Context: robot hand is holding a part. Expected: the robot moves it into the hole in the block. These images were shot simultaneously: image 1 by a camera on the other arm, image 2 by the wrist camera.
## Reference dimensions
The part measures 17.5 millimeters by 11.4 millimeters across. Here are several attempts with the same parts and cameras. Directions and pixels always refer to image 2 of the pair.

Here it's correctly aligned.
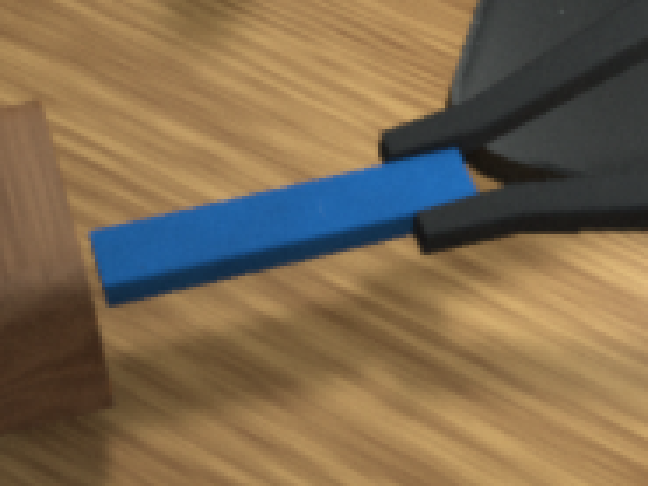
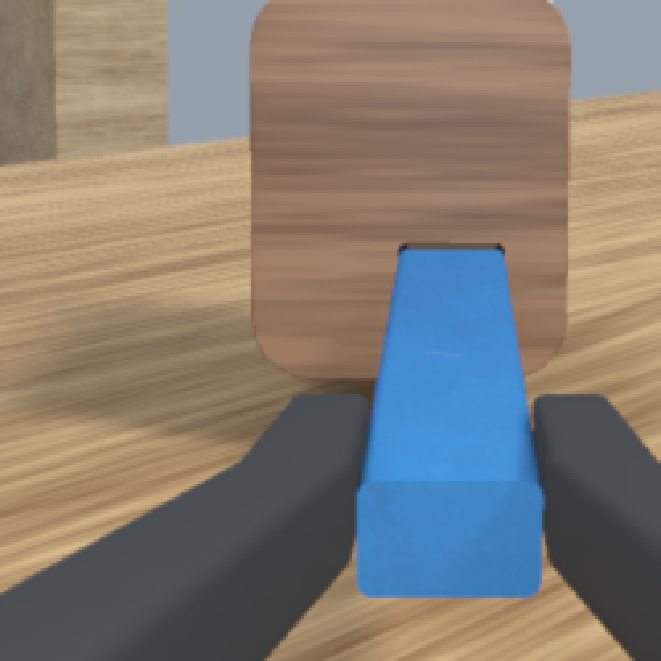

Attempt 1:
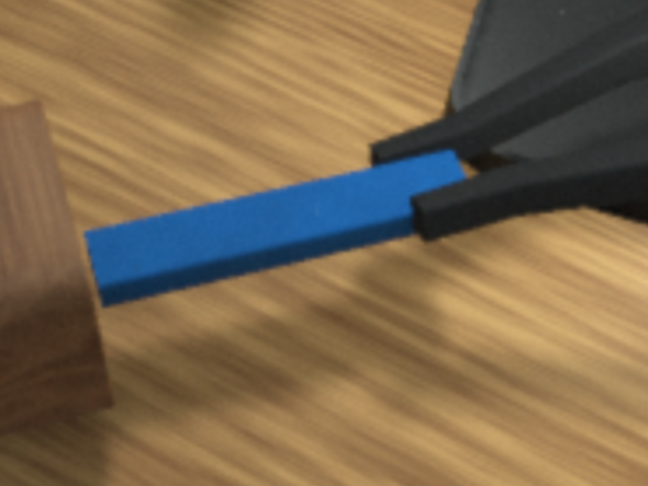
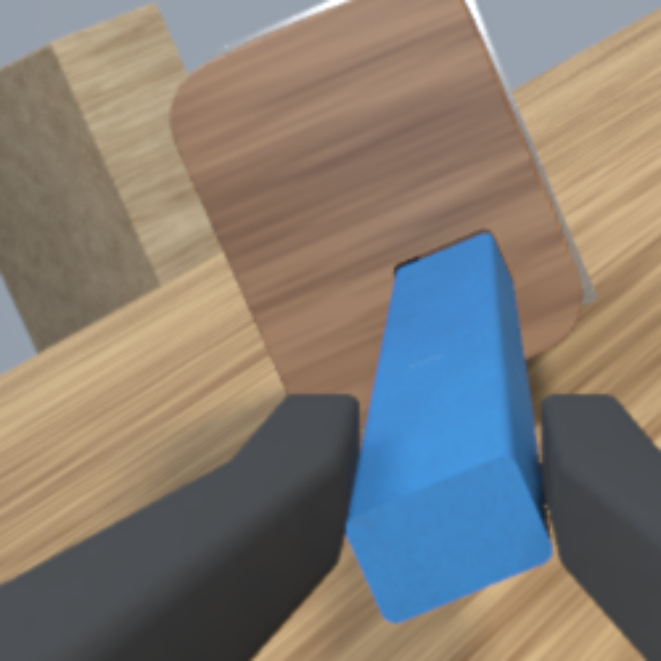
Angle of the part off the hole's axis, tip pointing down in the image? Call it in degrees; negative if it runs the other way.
0

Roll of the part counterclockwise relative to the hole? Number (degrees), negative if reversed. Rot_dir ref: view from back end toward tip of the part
0

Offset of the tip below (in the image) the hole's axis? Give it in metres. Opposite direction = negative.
0.000

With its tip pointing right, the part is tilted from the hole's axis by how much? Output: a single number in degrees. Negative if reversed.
0
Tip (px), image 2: (454, 282)
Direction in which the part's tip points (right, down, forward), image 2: [-0.01, -0.10, 1.00]

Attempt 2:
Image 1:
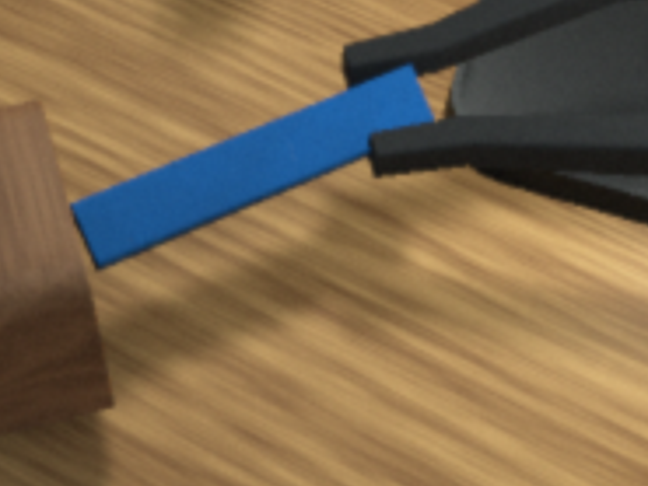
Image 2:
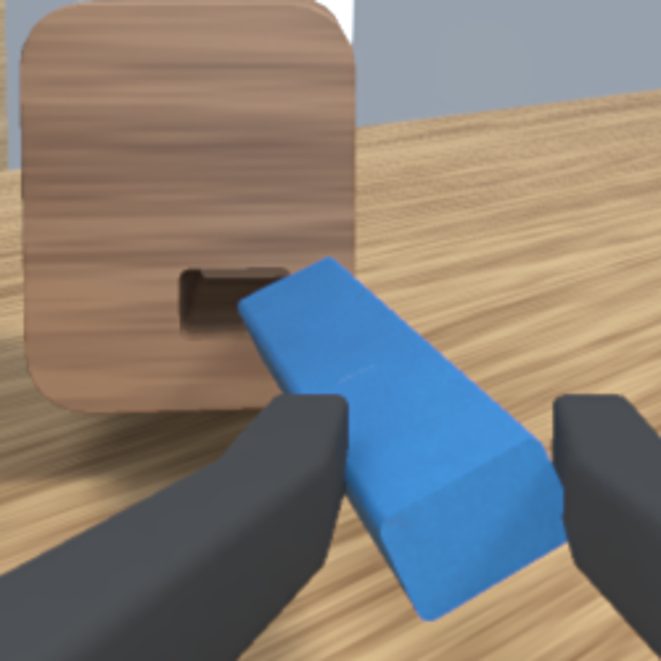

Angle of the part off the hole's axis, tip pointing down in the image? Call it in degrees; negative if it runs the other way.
2

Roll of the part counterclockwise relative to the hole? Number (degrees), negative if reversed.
24

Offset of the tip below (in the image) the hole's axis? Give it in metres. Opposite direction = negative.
0.000

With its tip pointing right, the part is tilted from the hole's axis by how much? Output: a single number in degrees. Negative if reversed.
-11
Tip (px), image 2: (298, 309)
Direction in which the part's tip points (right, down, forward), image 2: [-0.30, -0.05, 0.95]

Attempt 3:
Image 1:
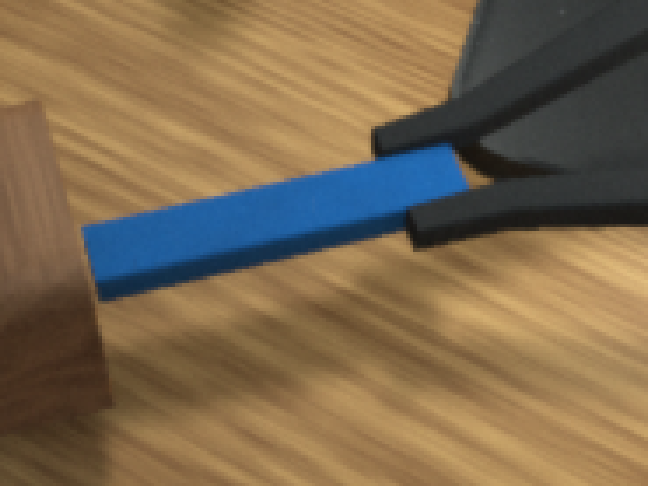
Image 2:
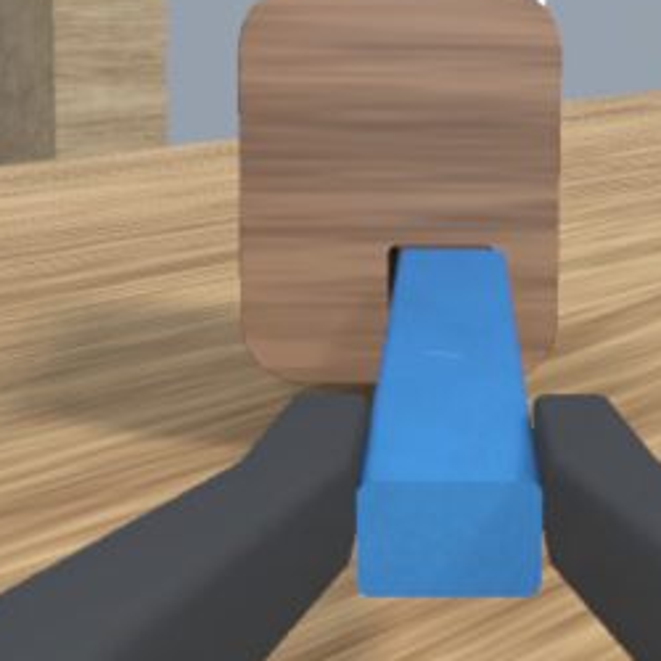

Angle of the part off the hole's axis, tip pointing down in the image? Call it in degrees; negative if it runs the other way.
0

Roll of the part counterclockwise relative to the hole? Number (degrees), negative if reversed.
0

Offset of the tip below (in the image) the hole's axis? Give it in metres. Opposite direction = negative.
0.000

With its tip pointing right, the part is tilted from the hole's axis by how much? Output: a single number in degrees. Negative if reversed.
0
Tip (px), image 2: (452, 283)
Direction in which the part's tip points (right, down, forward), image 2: [-0.02, -0.09, 1.00]

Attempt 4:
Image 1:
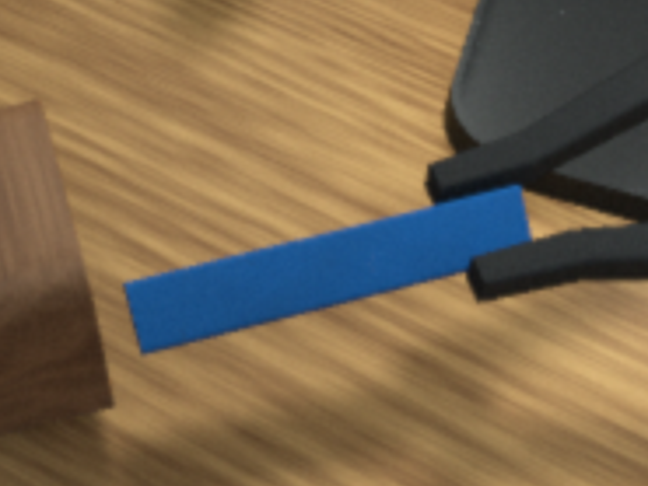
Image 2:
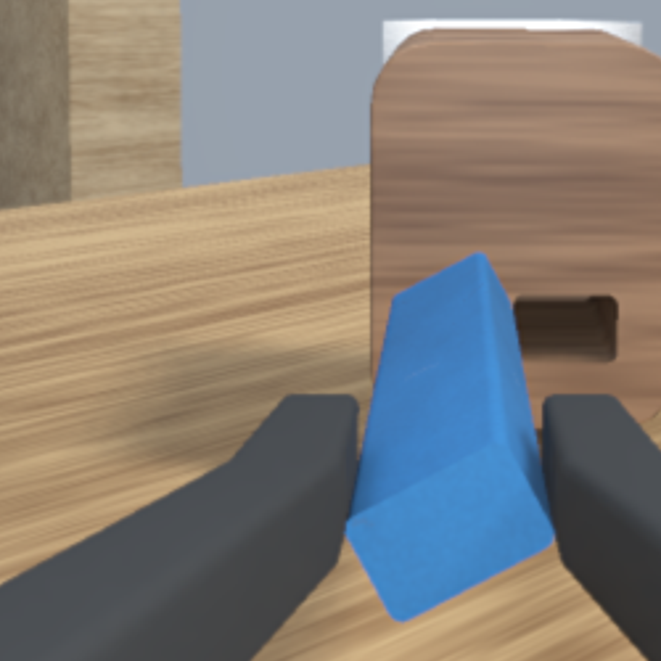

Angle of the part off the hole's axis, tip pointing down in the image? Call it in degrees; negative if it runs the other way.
1

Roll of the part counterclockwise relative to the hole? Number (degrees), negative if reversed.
28

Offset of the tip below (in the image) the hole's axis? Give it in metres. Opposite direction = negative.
-0.007

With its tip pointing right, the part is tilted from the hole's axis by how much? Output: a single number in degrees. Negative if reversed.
0
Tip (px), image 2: (451, 303)
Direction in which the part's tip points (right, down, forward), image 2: [-0.02, -0.05, 1.00]

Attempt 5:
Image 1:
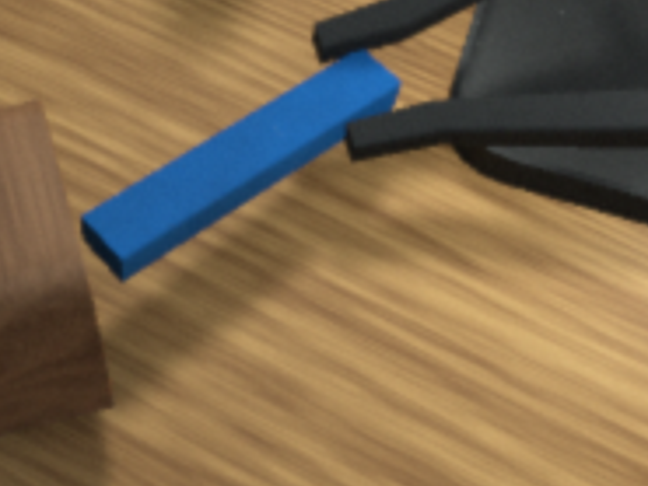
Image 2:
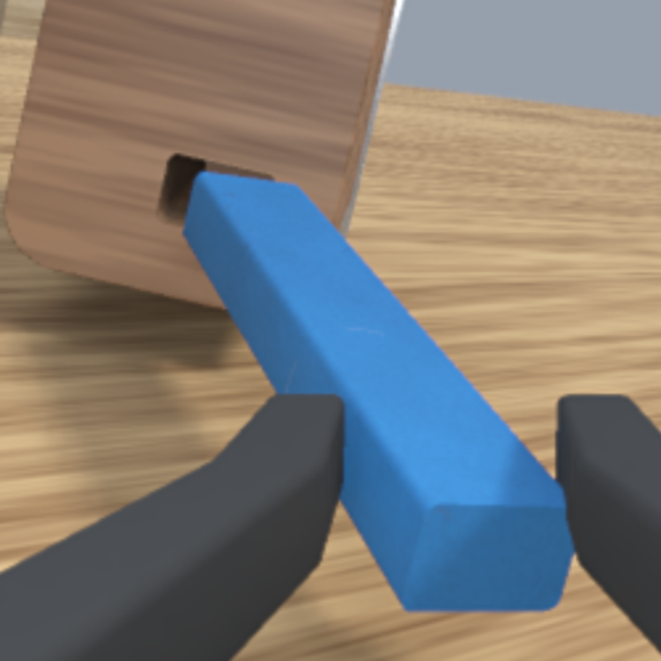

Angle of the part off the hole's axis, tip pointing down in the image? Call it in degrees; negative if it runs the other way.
-9

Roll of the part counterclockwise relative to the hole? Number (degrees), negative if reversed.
-1

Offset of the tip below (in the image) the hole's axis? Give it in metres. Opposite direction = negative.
0.001

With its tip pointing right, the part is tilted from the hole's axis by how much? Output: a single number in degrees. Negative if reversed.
-22
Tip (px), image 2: (242, 211)
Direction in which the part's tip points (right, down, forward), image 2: [-0.40, -0.25, 0.88]
